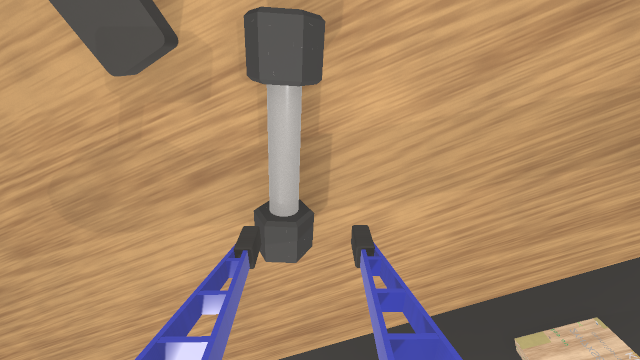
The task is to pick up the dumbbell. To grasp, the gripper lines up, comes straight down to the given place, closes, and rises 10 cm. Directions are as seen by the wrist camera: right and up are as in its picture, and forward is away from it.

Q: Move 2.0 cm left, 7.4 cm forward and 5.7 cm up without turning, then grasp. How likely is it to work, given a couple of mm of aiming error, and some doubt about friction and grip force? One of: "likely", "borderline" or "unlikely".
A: borderline

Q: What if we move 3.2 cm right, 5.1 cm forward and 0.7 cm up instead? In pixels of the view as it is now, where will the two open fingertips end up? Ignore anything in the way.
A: (328, 208) and (392, 207)

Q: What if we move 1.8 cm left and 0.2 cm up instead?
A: (221, 231) and (312, 230)

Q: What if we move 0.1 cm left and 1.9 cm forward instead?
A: (265, 227) and (344, 227)
